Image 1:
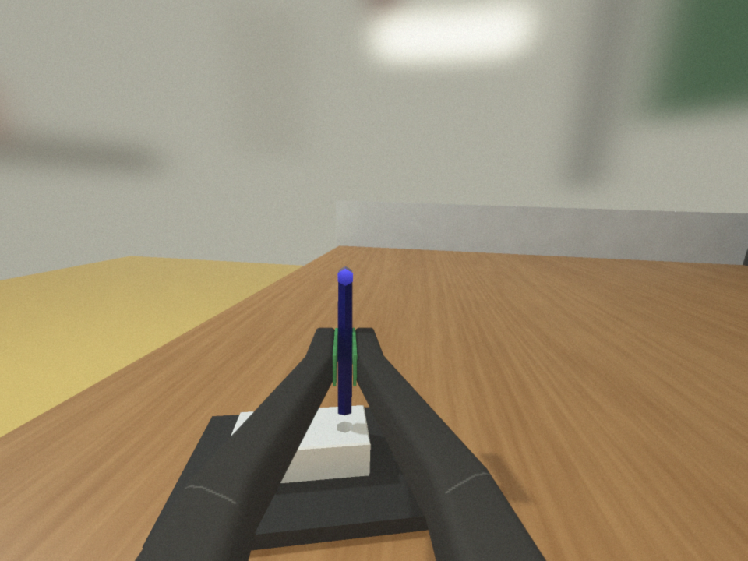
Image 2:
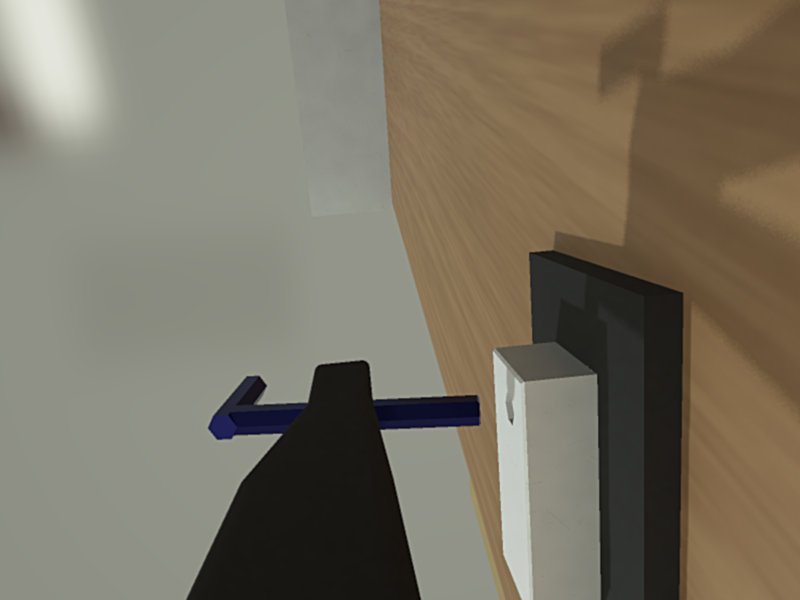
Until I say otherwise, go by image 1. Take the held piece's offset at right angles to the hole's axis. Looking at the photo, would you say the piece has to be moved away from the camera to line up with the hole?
No

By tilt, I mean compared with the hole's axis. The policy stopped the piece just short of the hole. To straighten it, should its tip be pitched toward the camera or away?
Its tip should be pitched away from the camera.

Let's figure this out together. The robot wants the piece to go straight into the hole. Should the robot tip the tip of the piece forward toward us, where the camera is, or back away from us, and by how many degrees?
Back away from us, 9 degrees.
